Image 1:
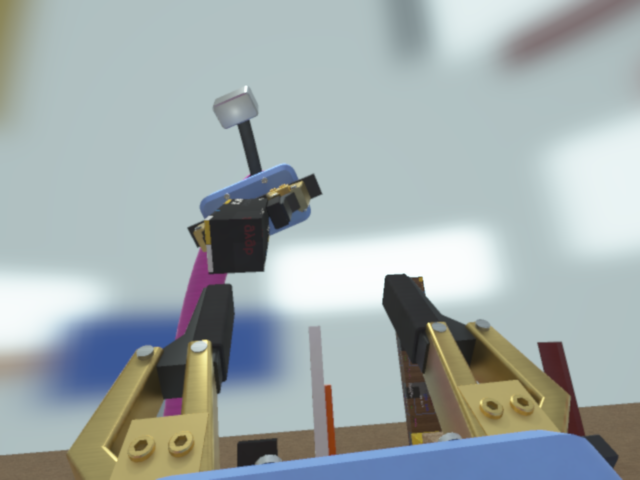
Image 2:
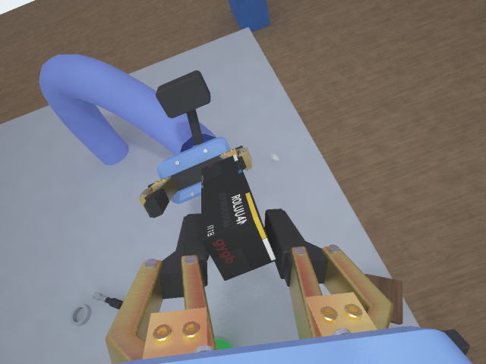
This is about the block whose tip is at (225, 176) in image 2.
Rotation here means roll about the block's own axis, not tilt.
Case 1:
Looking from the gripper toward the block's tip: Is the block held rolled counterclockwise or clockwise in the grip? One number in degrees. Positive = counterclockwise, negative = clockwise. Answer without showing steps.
22

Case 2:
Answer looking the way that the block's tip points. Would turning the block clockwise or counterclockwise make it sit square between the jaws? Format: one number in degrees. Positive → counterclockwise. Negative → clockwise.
-22
